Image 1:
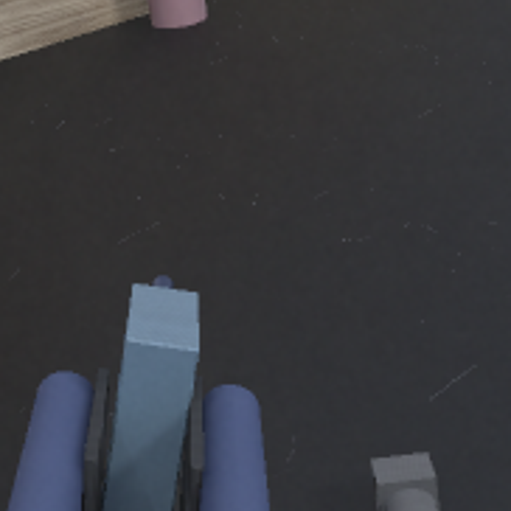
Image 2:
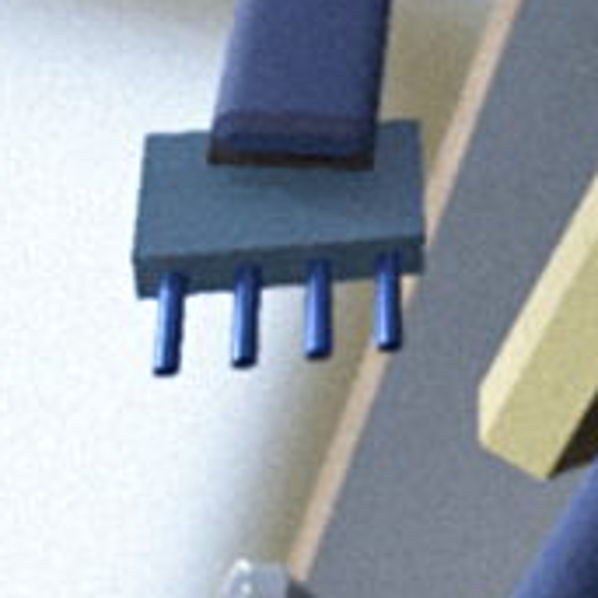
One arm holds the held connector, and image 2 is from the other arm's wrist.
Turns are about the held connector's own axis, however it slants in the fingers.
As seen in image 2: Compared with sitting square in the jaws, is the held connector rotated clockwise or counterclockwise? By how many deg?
counterclockwise, 4°

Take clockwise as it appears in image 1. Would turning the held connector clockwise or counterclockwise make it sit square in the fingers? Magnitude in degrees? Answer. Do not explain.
counterclockwise, 4°
